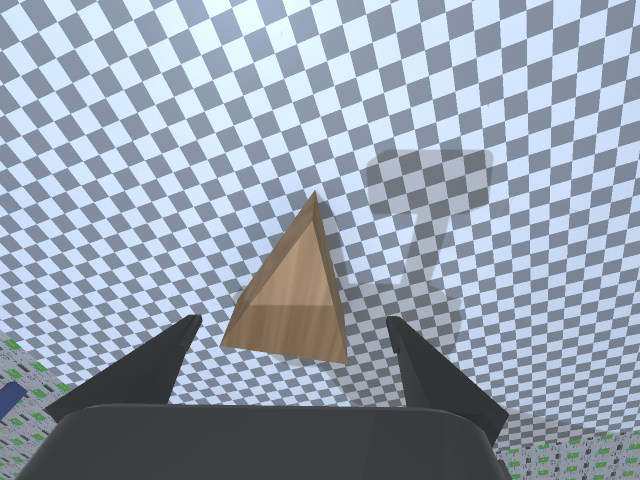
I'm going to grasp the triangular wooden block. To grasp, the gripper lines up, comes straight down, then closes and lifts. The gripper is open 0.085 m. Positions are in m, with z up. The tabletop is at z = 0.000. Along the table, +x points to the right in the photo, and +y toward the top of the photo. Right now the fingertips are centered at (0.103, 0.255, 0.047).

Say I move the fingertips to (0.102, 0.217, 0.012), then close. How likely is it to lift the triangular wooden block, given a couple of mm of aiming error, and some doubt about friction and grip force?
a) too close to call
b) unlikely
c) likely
a
